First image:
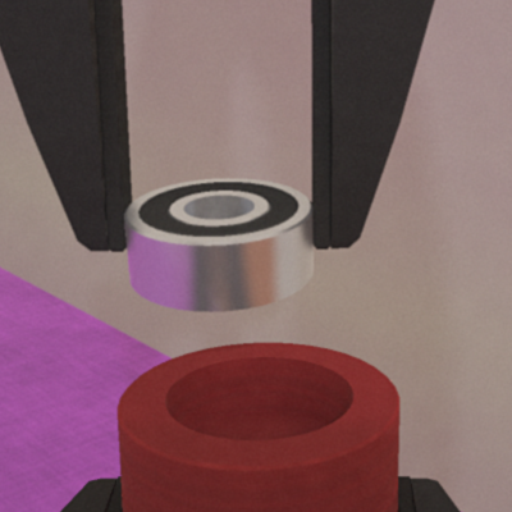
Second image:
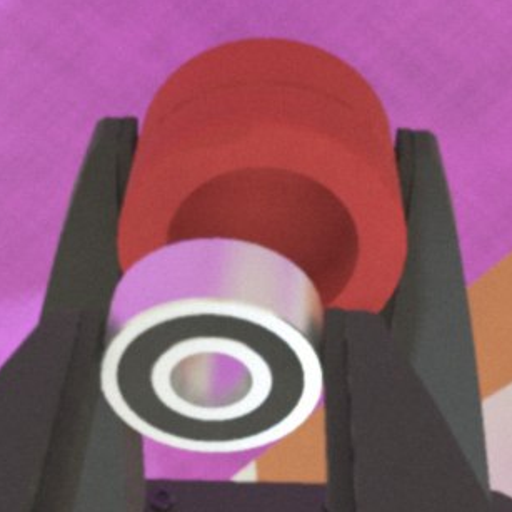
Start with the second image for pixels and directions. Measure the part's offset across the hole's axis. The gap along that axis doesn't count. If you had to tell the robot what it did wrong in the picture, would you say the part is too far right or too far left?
I'd say it's too far left.

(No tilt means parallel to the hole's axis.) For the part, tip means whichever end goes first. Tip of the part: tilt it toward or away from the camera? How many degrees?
Away, 7°

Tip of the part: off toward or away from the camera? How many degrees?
Toward, 7°

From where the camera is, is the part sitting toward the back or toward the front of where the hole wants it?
front

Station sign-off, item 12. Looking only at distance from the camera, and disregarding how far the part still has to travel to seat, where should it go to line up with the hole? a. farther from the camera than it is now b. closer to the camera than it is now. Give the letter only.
a

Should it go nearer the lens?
No
